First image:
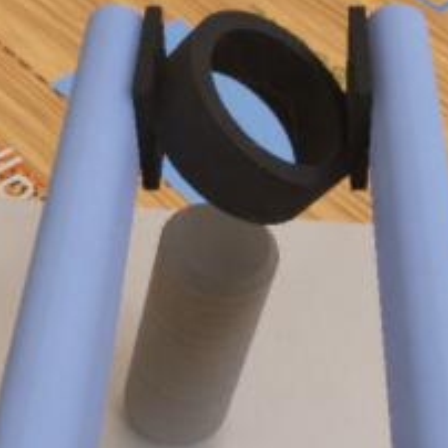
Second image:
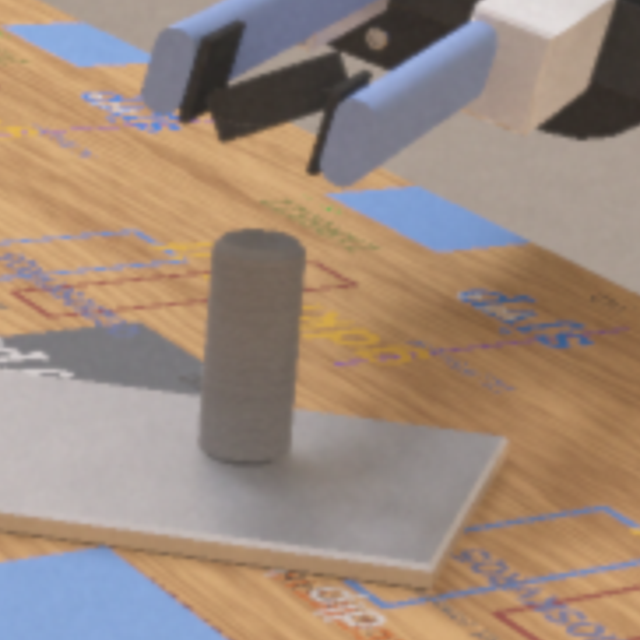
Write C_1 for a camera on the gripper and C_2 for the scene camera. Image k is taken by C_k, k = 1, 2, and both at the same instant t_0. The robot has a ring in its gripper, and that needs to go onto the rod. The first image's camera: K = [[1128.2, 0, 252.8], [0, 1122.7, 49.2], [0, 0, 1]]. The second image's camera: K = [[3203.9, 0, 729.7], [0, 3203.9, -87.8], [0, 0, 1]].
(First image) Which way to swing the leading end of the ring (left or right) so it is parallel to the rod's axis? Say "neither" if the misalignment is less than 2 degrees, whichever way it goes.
right
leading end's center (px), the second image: [288, 120]
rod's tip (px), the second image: [260, 239]
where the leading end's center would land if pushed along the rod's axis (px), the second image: [278, 238]
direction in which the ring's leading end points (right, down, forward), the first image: [-0.60, 0.58, 0.55]
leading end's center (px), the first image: [232, 136]
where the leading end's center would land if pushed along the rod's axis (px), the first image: [201, 249]
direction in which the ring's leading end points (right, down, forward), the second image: [0.32, 0.95, 0.01]
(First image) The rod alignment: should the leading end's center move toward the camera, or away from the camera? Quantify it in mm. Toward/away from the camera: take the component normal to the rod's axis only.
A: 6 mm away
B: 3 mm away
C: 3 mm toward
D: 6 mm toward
B
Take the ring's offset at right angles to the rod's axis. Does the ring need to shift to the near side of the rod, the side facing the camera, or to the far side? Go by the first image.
far
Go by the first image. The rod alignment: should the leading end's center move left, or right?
right
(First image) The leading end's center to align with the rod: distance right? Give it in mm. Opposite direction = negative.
2
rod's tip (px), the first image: [221, 240]
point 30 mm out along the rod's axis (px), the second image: [272, 85]
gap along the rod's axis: 23 mm
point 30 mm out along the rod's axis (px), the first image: [265, 89]
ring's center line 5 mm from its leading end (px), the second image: [279, 95]
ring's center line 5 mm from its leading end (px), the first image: [255, 115]
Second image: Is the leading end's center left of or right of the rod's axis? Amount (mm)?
right, 4 mm
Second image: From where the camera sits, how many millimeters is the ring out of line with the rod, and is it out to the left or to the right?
4 mm, to the right
